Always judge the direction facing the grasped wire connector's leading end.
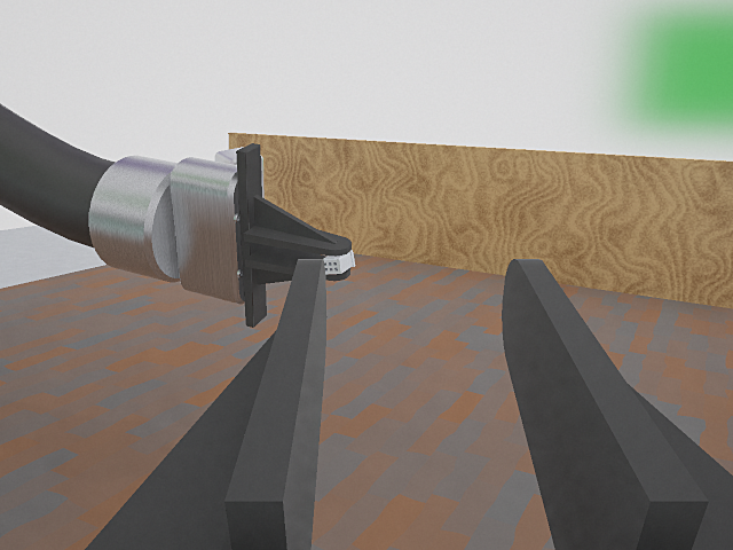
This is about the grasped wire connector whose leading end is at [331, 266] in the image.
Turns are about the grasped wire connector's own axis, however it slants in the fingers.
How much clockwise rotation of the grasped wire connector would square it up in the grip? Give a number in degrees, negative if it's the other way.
15.8
